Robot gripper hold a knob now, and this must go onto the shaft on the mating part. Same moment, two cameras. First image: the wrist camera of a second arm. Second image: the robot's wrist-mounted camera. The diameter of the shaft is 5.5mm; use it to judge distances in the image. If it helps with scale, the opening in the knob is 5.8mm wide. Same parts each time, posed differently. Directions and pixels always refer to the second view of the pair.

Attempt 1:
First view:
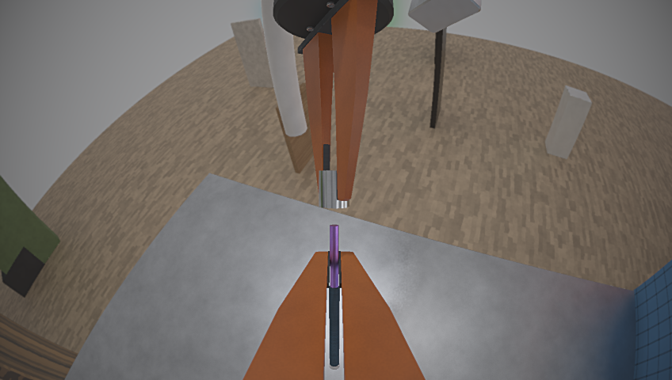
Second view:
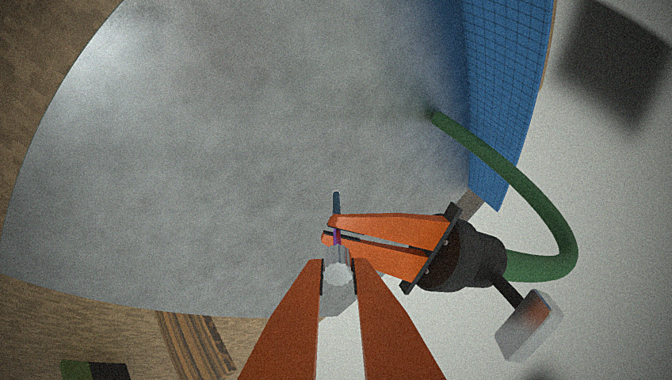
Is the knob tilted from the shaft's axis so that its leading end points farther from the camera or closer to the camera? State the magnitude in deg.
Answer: 0 deg

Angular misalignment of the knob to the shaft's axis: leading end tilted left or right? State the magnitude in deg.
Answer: 0 deg

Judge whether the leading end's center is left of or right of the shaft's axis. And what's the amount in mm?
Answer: 0.0 mm
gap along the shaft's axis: 11.5 mm

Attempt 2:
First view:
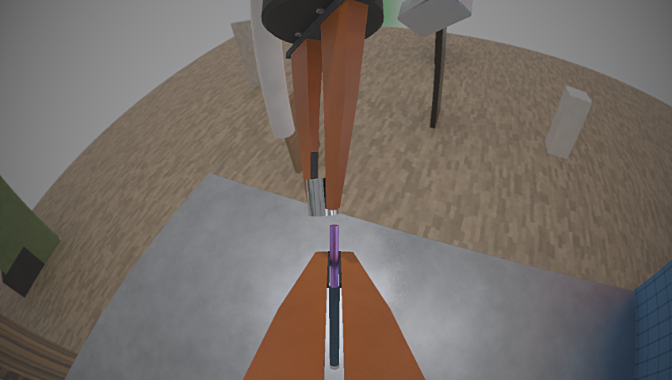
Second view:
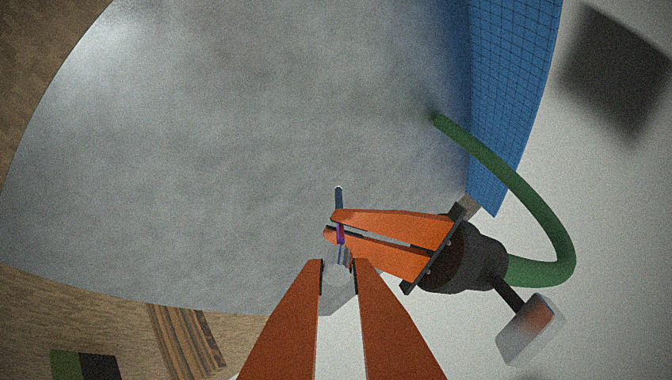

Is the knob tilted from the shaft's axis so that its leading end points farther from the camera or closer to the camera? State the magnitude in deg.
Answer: closer, 2 deg

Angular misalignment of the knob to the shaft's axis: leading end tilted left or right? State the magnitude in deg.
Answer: right, 6 deg

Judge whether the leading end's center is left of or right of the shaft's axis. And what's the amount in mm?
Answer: left, 1.2 mm
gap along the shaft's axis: 6.8 mm

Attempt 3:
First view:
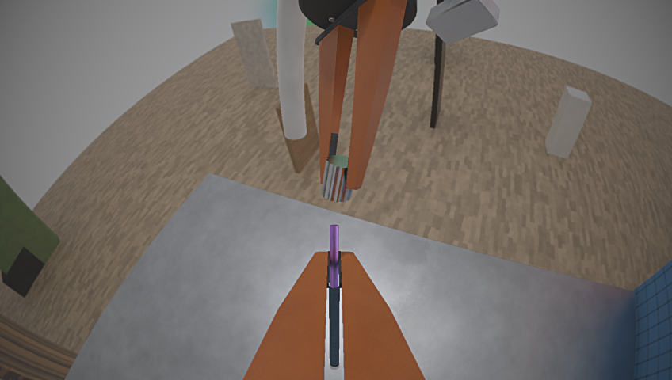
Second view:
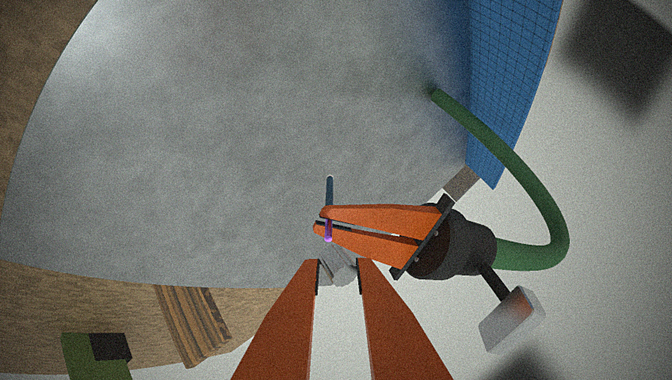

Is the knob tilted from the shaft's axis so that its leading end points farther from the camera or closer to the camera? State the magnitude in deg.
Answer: closer, 1 deg

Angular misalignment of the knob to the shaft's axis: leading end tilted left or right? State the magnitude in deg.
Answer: left, 25 deg

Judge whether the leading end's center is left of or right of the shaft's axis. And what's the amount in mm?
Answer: right, 1.9 mm
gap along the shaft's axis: 18.8 mm

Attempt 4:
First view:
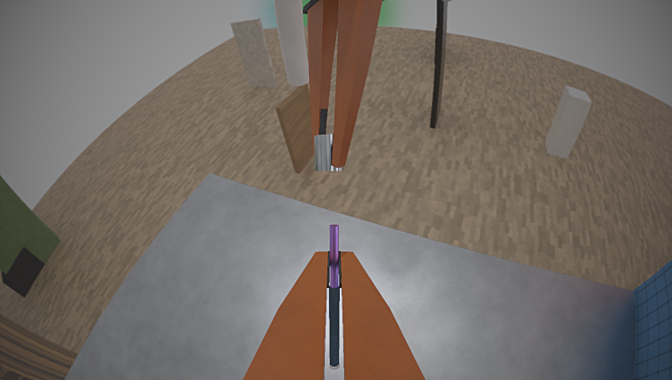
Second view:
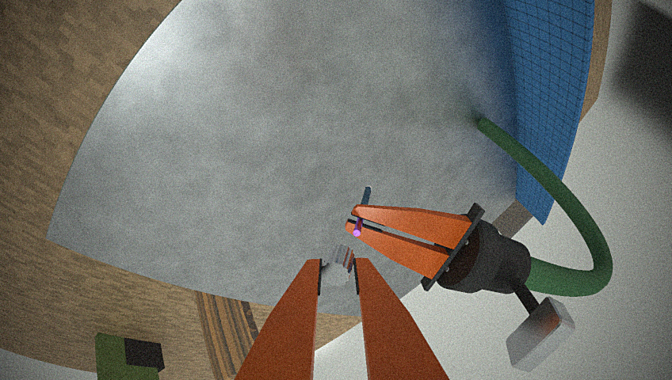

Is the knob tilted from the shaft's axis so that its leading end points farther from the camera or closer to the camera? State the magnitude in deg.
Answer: closer, 1 deg

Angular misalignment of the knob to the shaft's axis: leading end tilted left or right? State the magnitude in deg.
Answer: 0 deg

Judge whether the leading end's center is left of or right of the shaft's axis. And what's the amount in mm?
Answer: left, 5.8 mm
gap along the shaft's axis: 32.4 mm

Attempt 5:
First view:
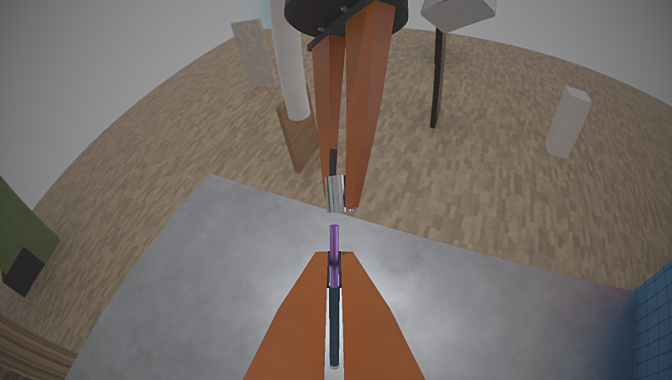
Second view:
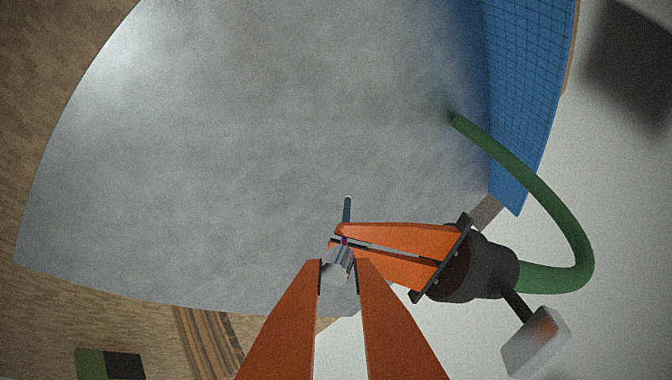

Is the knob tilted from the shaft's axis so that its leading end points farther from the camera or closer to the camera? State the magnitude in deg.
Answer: closer, 1 deg

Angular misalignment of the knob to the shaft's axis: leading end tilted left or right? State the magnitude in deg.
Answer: right, 10 deg

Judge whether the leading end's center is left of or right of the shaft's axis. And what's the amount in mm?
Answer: left, 0.5 mm
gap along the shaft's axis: 7.9 mm

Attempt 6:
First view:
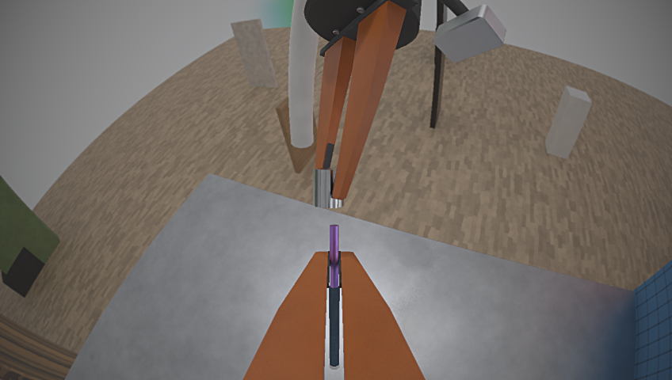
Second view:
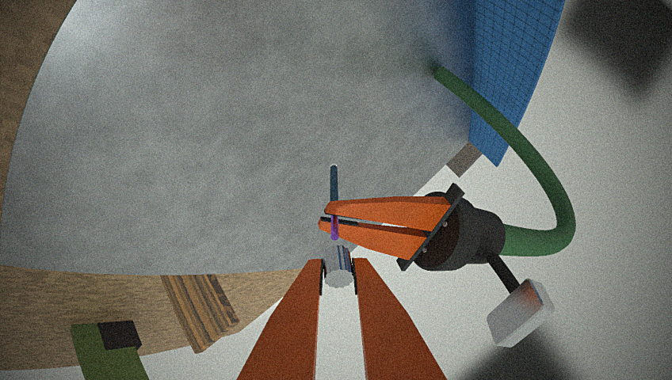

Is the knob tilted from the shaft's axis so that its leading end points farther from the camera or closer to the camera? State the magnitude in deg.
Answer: closer, 1 deg

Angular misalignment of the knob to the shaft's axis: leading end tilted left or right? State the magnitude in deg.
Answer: left, 4 deg

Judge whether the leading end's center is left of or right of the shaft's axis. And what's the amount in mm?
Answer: right, 0.9 mm
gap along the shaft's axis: 12.6 mm
